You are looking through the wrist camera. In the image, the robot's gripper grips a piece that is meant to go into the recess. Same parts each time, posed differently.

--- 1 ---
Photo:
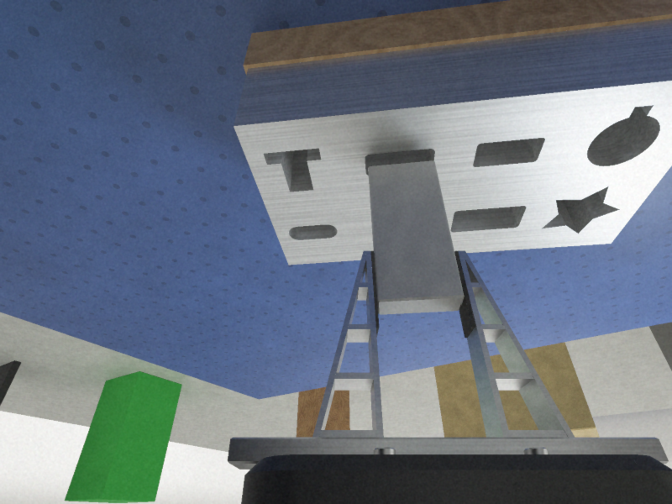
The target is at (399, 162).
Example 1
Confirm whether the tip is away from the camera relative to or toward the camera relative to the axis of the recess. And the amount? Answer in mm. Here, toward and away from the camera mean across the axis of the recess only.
Away, 0.4 mm
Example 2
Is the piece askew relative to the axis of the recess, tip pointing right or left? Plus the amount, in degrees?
0°
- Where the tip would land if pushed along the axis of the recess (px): (399, 163)
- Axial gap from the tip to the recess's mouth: 5.4 mm

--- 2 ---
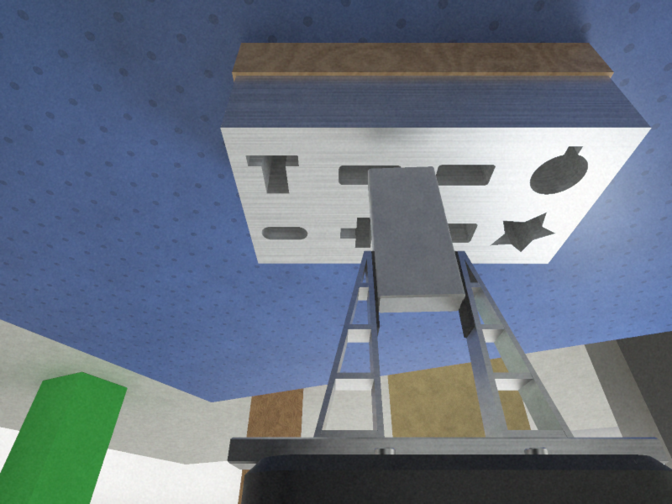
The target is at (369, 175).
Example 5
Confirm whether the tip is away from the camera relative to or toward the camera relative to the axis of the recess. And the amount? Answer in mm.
Toward, 10.3 mm
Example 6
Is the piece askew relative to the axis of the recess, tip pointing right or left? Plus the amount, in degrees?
0°
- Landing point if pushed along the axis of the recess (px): (396, 154)
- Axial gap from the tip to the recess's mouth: 14.7 mm

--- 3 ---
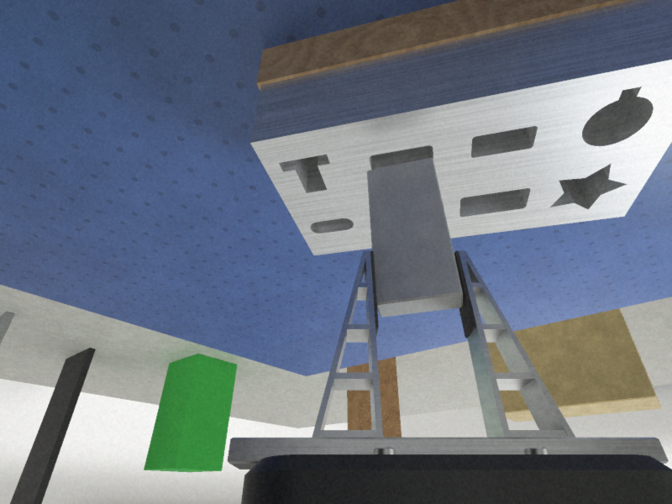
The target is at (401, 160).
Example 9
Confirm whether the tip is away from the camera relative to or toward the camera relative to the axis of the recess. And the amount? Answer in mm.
Toward, 10.7 mm
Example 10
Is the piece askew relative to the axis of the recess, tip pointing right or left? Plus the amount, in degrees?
Left, 1°
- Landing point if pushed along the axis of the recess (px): (397, 143)
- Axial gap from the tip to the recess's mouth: 17.9 mm

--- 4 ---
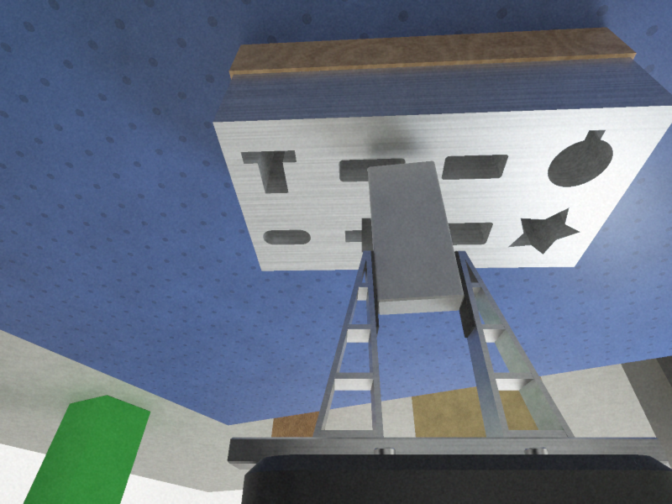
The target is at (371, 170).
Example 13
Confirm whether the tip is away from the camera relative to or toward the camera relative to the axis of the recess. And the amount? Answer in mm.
Toward, 3.4 mm
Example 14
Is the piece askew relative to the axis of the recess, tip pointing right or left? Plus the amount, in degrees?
Left, 1°
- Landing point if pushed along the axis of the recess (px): (399, 160)
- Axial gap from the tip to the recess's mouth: 8.1 mm

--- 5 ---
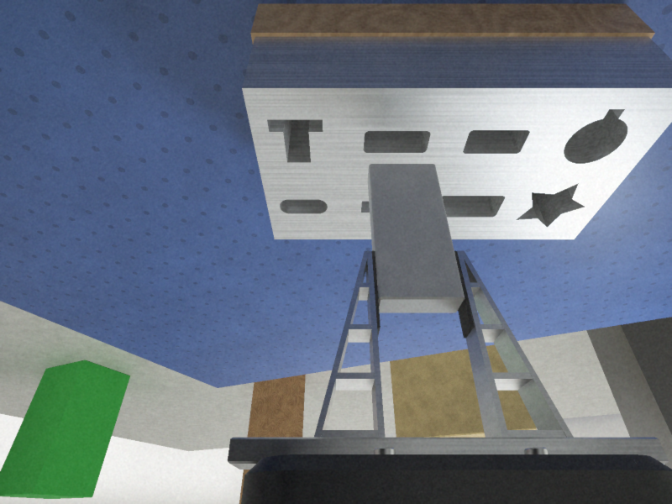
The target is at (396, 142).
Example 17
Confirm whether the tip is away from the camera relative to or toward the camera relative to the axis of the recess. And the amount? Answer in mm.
0.0 mm
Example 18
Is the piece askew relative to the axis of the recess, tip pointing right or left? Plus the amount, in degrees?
0°
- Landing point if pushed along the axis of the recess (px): (396, 142)
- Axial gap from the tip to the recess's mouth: 20.0 mm
